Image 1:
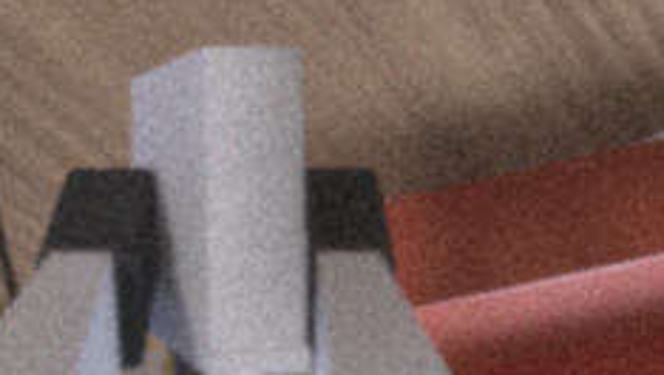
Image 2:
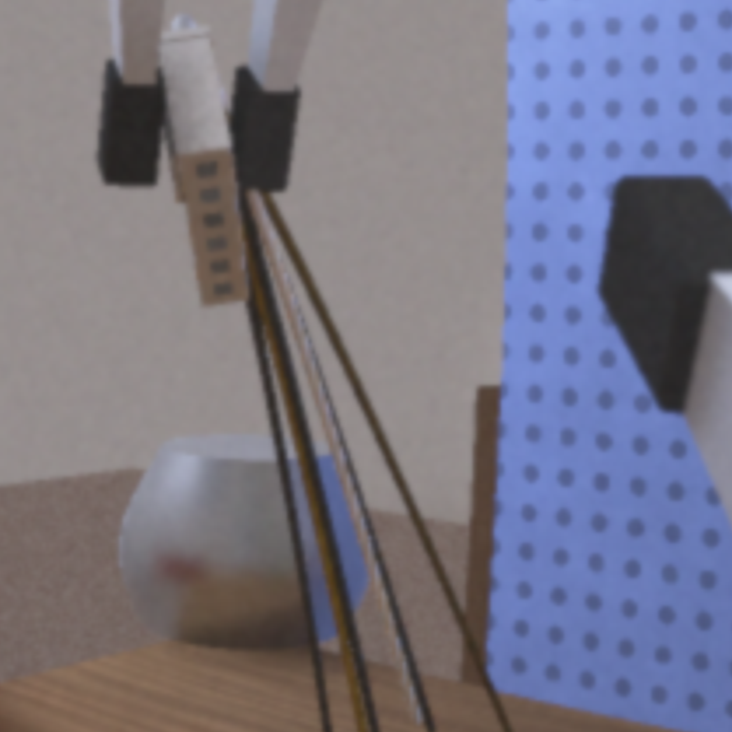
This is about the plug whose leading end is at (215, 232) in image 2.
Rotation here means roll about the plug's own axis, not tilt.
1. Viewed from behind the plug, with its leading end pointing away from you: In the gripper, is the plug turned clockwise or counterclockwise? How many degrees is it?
clockwise, 15.6°
